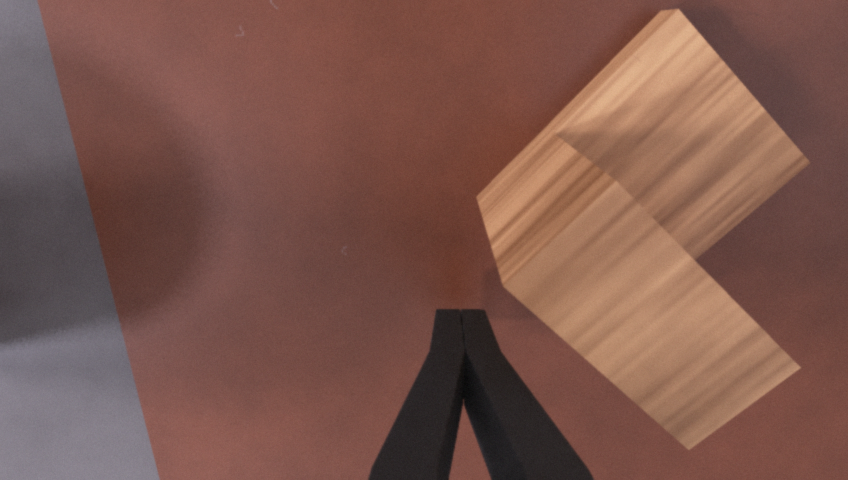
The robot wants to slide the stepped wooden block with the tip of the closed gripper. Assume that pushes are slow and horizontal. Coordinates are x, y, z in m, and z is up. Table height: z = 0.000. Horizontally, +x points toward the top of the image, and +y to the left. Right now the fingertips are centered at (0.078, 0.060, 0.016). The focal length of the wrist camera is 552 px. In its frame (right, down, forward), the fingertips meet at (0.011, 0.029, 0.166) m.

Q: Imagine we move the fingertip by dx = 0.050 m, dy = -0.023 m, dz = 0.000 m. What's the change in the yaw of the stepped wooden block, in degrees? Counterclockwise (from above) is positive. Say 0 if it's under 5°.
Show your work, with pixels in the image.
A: The push goes from (459, 334) to (547, 170).
In the image, it goes mostly up.
The center of mass is at (622, 238). Projected to the push's height, it's at (609, 225).
The push's line passes left of the center of mass.
Pushing up, left of the center of mass, turns it clockwise.
Answer: -41
